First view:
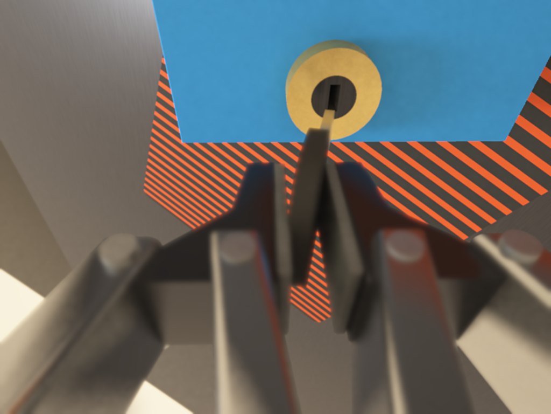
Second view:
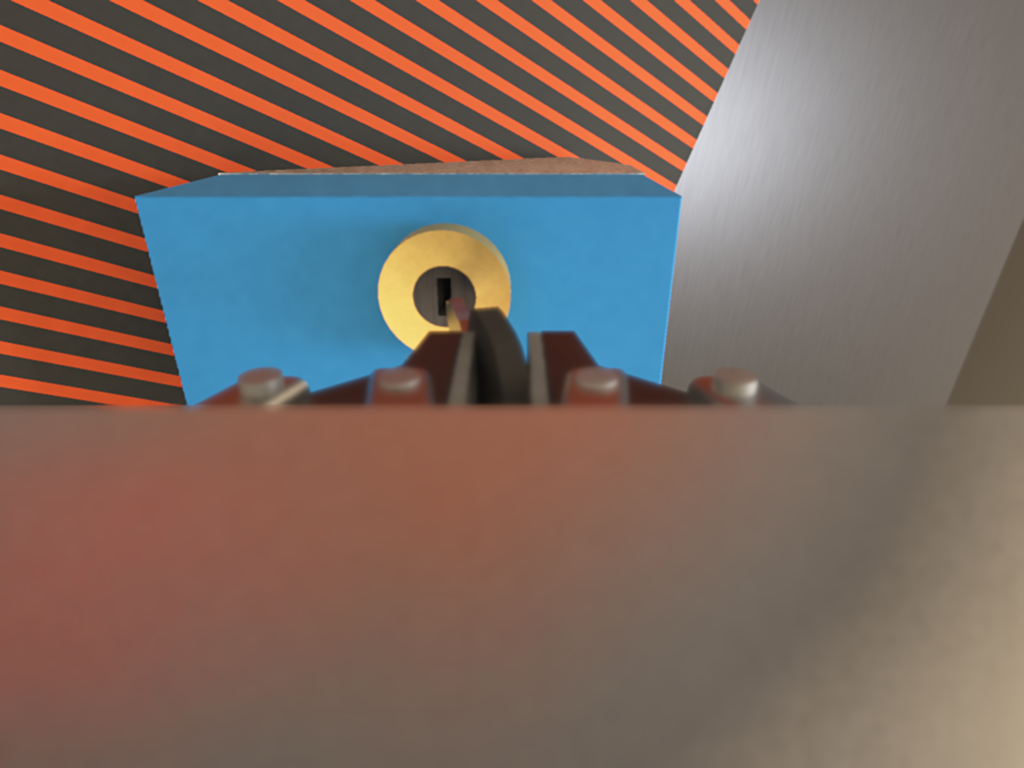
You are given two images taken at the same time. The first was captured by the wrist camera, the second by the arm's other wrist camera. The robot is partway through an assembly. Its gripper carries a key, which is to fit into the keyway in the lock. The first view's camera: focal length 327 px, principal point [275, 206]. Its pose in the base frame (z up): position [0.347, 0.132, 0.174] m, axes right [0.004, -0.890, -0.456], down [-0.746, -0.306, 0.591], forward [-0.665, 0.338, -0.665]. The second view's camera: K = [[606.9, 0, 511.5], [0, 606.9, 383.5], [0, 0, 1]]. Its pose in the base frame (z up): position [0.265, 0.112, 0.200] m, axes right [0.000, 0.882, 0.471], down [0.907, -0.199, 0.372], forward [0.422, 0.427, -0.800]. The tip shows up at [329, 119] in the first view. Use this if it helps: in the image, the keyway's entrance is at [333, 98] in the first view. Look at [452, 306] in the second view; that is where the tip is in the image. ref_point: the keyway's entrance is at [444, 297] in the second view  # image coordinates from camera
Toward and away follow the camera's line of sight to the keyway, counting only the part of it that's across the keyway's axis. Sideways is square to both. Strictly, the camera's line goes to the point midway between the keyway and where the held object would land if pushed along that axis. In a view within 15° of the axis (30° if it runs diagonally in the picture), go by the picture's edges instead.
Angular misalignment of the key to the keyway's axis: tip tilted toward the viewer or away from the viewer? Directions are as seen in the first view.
Away
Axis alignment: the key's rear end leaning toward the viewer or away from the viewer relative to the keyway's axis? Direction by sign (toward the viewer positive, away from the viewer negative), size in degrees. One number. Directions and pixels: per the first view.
9
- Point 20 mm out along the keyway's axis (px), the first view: [345, 130]
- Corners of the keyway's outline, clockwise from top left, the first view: [330, 84], [340, 84], [337, 111], [327, 111]
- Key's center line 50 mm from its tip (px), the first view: [301, 237]
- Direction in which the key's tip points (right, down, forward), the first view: [0.22, -0.60, 0.77]
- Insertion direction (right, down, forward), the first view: [-0.02, -0.67, 0.75]
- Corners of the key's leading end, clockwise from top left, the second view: [445, 301], [458, 300], [458, 311], [446, 312]
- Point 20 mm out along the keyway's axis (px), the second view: [433, 327]
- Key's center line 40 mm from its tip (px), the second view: [494, 402]
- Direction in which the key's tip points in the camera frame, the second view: [-0.24, -0.46, 0.85]
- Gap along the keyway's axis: 11 mm
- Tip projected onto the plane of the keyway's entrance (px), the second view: [456, 290]
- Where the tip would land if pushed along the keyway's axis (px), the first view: [324, 103]
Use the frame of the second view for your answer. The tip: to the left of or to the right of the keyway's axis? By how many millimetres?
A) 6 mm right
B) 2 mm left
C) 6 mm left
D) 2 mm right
D
